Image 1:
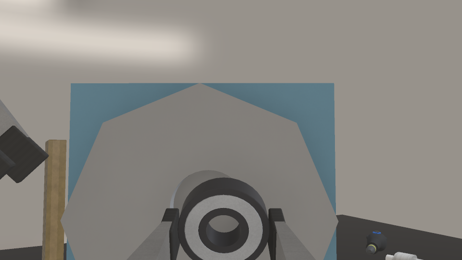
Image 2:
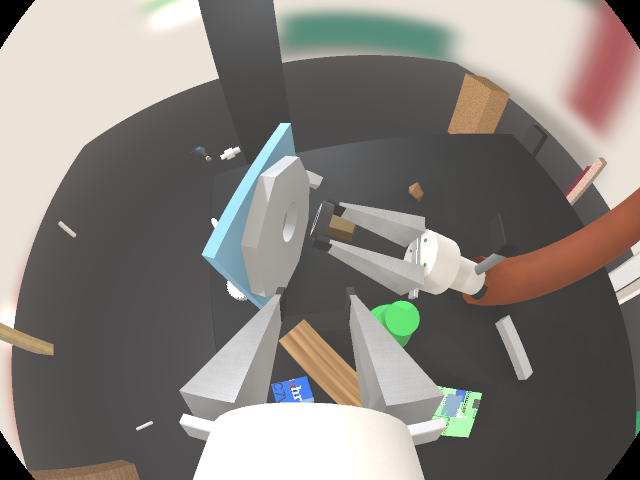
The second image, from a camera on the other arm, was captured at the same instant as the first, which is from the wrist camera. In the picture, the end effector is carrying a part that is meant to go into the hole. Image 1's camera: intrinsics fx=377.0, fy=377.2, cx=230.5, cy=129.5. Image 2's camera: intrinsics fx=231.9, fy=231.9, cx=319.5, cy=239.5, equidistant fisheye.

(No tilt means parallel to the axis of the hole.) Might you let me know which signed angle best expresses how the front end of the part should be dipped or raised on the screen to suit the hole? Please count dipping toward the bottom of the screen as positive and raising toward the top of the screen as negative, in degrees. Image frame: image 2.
+9°
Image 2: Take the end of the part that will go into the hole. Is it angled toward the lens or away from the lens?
Toward the lens
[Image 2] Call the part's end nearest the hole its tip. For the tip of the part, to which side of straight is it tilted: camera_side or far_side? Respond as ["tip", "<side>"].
["tip", "camera_side"]
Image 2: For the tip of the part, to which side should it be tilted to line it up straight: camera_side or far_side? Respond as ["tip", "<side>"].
["tip", "far_side"]
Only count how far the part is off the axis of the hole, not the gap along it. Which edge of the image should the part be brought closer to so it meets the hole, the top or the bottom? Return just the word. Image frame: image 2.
bottom
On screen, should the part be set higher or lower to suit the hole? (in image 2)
lower
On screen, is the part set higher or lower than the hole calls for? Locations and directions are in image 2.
higher
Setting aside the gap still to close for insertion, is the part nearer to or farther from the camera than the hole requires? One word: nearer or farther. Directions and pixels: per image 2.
farther
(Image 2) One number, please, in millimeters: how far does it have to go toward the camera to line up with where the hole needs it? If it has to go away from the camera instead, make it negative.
+5.9 mm
